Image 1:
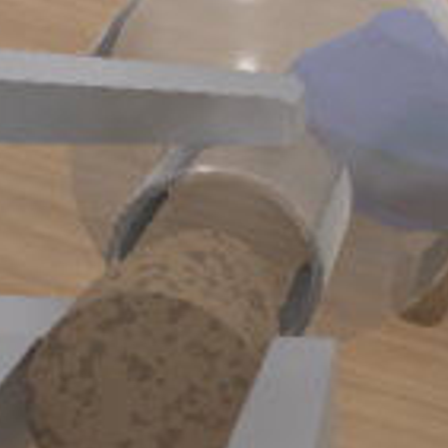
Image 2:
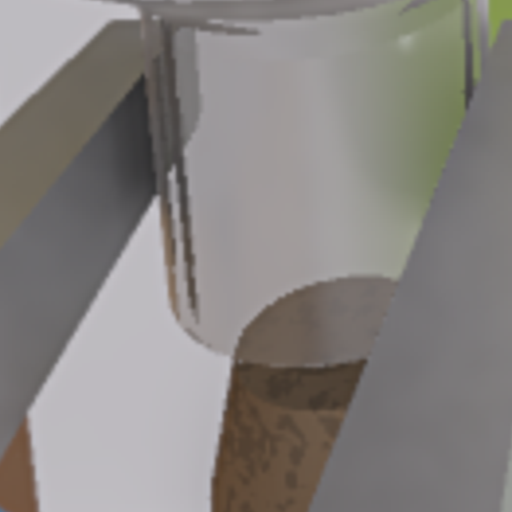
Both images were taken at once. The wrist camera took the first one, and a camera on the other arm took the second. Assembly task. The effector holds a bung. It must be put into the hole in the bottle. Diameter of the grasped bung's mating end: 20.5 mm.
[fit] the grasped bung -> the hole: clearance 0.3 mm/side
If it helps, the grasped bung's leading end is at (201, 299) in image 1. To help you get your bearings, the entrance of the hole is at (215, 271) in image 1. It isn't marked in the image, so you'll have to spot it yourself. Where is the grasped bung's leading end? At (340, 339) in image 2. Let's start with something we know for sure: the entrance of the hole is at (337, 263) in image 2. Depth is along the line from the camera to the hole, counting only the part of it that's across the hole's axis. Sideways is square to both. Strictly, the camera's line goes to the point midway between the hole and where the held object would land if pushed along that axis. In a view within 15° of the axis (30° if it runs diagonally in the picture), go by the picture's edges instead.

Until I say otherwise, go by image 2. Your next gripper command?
It's lined up and straight, so push it straight in.
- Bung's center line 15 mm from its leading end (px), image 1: (166, 366)
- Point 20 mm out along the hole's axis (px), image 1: (170, 356)
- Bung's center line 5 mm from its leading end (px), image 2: (345, 396)
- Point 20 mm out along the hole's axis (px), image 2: (354, 490)
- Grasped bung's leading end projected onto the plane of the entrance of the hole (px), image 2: (334, 263)
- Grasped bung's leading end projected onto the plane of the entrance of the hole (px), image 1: (215, 273)
